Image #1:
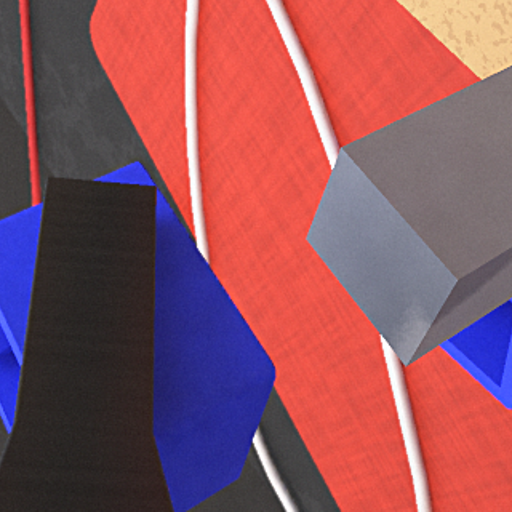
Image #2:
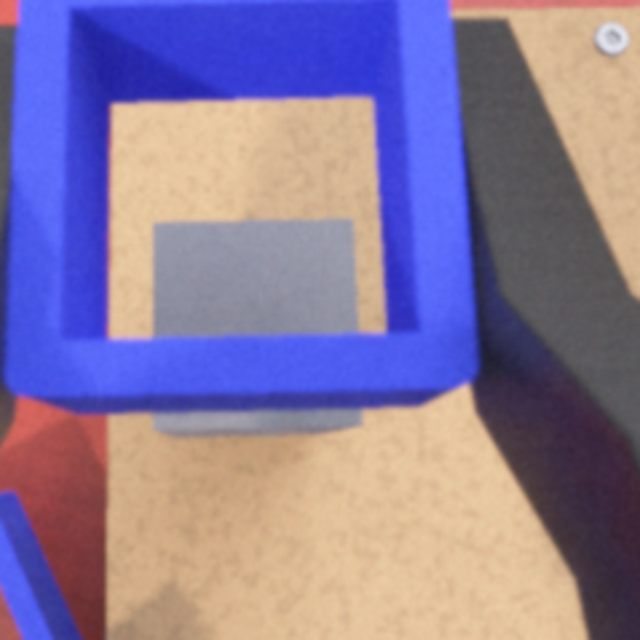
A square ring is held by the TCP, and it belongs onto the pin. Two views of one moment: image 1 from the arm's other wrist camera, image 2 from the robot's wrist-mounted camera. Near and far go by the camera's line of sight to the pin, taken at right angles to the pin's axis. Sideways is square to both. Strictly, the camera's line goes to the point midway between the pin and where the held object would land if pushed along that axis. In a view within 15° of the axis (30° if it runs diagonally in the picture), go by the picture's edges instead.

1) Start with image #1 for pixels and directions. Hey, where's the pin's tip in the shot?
x=373, y=257
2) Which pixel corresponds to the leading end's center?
x=189, y=318
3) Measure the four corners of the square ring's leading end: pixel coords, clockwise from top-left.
x=138, y=155, x=280, y=371, x=239, y=480, x=123, y=281
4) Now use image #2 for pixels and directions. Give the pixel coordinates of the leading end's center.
x=244, y=229
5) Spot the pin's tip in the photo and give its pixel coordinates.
x=255, y=321
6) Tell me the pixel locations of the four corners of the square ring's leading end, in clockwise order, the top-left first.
x=72, y=68, x=409, y=59, x=433, y=408, x=64, y=415
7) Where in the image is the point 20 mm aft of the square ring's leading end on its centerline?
x=236, y=165
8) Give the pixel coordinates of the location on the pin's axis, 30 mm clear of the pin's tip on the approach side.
x=265, y=277
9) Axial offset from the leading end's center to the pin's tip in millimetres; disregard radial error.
23.9 mm
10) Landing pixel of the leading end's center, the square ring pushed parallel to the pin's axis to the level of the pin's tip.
x=240, y=274
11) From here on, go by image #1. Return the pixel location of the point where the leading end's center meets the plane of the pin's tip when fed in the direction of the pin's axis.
x=346, y=234
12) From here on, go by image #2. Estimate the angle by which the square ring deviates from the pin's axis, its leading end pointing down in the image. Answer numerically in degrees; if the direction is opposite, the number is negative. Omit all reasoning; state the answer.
1
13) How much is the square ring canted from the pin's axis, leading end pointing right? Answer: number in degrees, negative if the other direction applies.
2
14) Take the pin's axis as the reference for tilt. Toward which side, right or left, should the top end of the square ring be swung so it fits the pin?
right
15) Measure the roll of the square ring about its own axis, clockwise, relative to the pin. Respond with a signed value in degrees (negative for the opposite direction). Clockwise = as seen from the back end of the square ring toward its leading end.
0
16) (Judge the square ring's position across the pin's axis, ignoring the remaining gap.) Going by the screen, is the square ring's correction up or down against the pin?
The correction is down on the screen.
